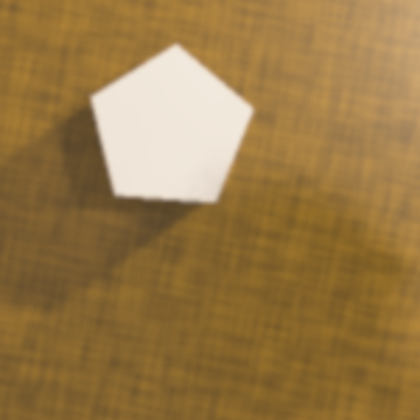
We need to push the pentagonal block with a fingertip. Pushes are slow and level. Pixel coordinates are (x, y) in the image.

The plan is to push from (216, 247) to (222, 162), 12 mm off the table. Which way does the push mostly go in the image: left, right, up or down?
up

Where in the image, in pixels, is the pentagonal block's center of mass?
(168, 131)

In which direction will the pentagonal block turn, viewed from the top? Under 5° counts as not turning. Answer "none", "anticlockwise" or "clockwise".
anticlockwise
